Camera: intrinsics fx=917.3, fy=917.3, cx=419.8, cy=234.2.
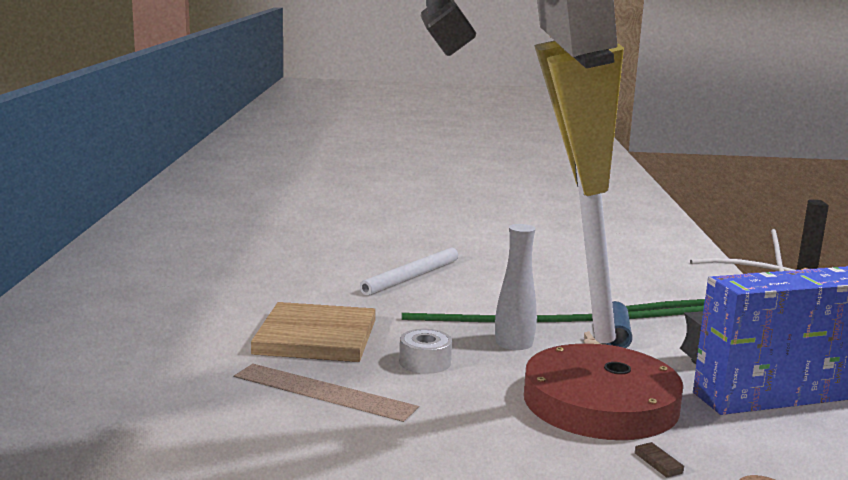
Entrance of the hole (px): [617, 367]
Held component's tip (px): [605, 337]
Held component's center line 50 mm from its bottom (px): [598, 276]
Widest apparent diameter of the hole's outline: 23 px
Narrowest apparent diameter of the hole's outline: 9 px
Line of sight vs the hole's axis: 66°
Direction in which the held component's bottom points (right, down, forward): [0.17, 0.88, 0.44]
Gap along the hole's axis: 23 mm
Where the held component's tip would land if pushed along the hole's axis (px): [602, 367]
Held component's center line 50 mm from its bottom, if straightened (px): [611, 270]
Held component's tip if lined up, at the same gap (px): [620, 337]
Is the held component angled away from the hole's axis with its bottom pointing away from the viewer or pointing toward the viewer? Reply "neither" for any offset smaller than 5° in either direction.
Away
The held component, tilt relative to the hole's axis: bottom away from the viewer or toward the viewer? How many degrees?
Away, 12°
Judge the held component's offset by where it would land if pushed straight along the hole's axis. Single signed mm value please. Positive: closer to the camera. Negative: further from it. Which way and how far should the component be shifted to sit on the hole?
-4
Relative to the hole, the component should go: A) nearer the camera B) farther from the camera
B
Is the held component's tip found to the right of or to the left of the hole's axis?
Left
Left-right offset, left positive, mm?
11 mm
